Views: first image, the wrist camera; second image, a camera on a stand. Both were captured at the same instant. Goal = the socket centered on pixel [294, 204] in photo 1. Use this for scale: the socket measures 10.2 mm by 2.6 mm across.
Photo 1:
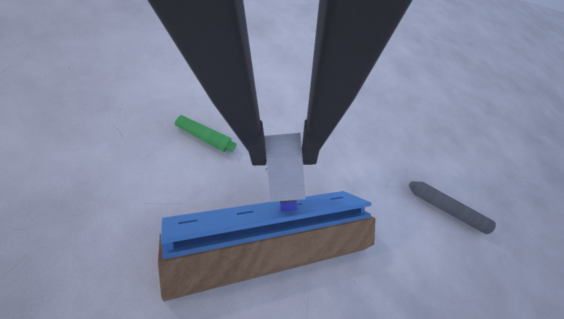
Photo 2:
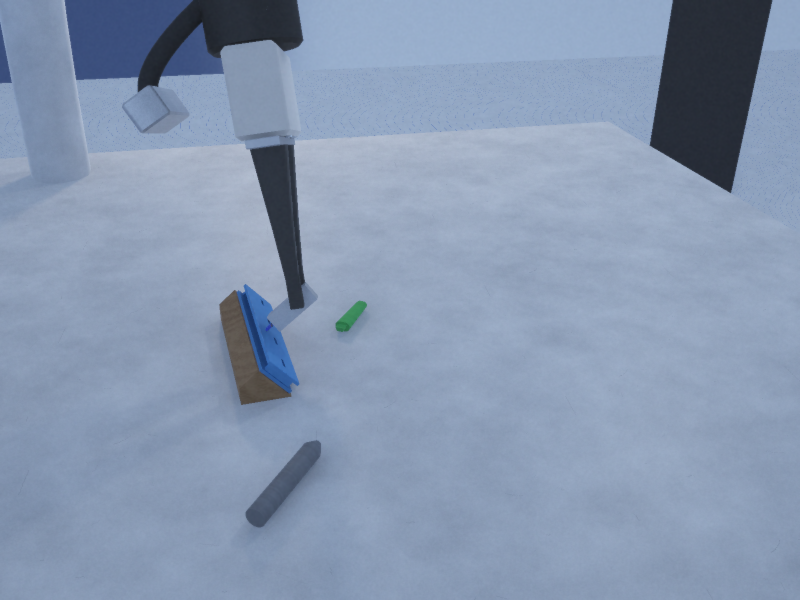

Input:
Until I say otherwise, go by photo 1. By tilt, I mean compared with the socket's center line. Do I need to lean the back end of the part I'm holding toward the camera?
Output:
Yes.

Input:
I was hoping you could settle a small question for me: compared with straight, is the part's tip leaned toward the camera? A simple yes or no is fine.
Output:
Yes
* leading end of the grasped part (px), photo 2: (266, 329)
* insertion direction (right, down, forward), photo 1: [0.02, 0.99, 0.16]
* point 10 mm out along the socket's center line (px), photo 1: (294, 189)
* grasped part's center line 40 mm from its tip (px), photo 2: (307, 294)

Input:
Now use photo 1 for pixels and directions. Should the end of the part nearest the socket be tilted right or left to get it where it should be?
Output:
left

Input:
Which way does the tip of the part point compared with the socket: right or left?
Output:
Right
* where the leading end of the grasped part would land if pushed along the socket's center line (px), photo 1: (289, 211)

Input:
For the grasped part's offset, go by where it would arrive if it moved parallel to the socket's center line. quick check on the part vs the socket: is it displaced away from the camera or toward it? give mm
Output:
toward the camera, 10.8 mm
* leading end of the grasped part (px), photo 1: (289, 210)

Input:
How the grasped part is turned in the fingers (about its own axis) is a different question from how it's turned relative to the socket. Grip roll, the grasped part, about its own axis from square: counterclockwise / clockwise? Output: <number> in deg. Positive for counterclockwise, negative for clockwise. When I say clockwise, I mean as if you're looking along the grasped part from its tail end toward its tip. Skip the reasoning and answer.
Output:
0

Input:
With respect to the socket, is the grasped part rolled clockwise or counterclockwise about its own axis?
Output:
clockwise
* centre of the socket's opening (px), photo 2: (275, 341)
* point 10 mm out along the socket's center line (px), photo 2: (285, 332)
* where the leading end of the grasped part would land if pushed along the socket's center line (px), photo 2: (266, 329)
